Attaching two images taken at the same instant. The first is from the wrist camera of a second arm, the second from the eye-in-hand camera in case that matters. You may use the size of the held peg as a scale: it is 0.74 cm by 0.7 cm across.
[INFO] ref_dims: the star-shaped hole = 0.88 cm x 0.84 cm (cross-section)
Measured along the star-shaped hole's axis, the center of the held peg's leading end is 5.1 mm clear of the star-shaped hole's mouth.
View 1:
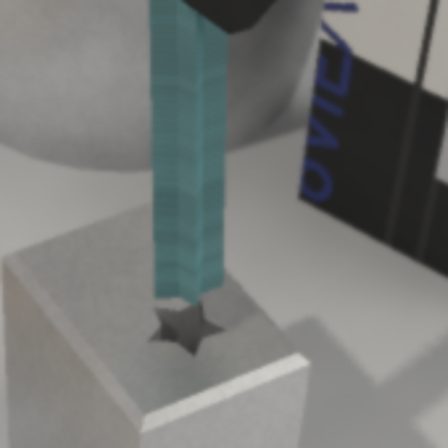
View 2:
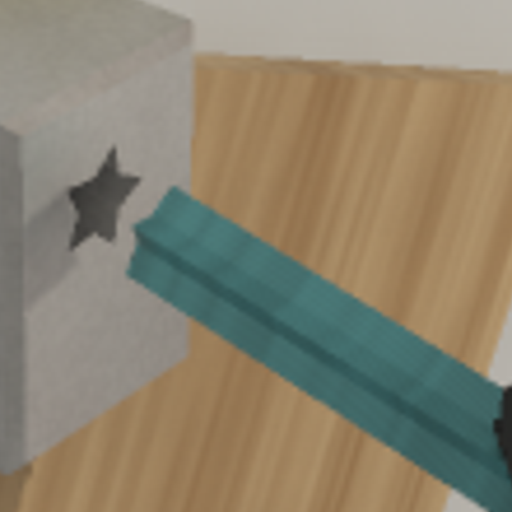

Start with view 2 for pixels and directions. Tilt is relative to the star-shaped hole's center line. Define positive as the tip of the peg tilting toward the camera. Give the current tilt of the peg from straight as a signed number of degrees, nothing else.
4
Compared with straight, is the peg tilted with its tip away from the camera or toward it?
It's tilted with its tip toward the camera.
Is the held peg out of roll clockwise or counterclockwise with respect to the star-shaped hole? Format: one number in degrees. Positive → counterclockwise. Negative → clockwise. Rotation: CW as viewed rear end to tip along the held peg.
2
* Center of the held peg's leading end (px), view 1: (185, 288)
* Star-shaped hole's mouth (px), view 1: (184, 326)
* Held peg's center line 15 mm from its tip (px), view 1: (185, 158)
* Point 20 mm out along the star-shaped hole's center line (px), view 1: (196, 171)
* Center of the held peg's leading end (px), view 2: (154, 230)
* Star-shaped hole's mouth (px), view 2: (101, 201)
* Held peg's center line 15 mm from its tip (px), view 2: (319, 334)
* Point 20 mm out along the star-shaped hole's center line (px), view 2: (321, 306)
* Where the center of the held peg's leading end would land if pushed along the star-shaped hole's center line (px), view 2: (101, 205)
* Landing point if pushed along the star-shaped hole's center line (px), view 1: (183, 325)
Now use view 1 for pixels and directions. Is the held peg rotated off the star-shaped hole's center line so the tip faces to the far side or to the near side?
Near side
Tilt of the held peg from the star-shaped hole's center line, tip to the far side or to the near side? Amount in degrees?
Near side, 6°
